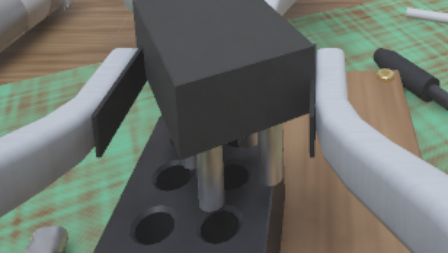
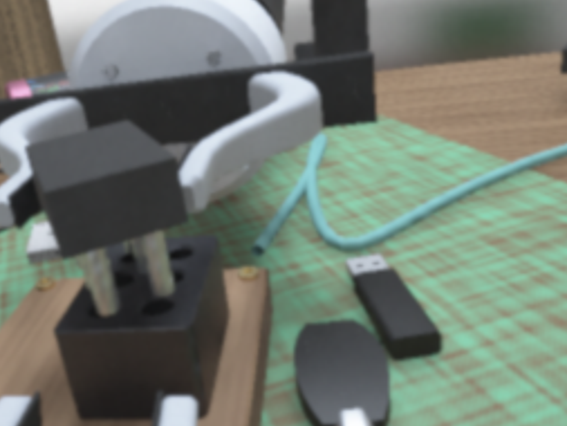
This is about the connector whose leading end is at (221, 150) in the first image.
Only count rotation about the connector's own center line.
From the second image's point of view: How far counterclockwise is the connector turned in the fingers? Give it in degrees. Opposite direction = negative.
30
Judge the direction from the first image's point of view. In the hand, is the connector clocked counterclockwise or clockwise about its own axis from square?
Counterclockwise
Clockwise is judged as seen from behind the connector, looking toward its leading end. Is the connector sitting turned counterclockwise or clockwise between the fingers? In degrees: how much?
Counterclockwise, 30 degrees
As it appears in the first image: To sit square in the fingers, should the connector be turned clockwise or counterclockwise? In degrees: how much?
Clockwise, 30 degrees
